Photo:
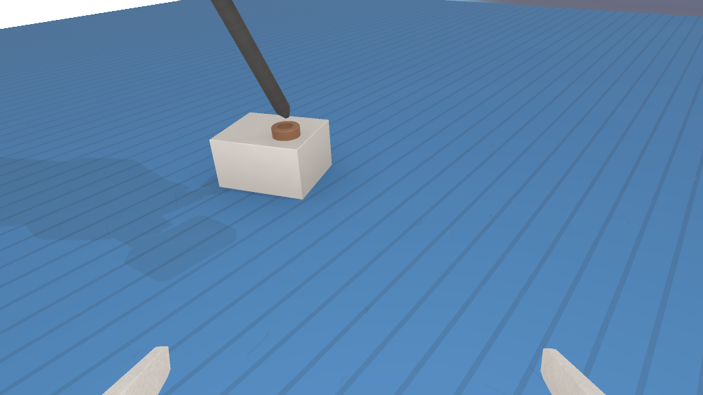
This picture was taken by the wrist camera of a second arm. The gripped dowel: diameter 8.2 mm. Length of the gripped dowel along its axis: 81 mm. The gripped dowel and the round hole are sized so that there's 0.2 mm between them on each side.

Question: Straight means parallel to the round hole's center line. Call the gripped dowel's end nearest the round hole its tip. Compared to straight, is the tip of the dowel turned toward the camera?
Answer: No
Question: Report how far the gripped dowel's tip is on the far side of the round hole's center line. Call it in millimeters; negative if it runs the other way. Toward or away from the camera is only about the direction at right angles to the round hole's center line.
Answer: 0.7
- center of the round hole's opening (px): [285, 125]
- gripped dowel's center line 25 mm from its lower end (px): [265, 78]
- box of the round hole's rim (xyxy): [277, 122, 293, 129]
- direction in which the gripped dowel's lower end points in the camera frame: [0.32, 0.64, 0.69]
